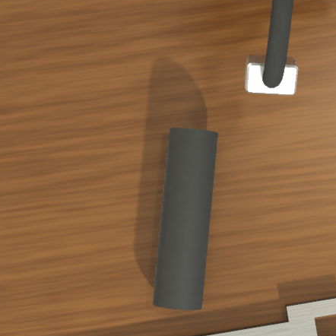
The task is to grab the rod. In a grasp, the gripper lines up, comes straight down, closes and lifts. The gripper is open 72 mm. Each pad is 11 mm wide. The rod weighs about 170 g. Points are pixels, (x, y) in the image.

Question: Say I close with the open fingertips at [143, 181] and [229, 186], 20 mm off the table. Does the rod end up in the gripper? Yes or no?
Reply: Yes
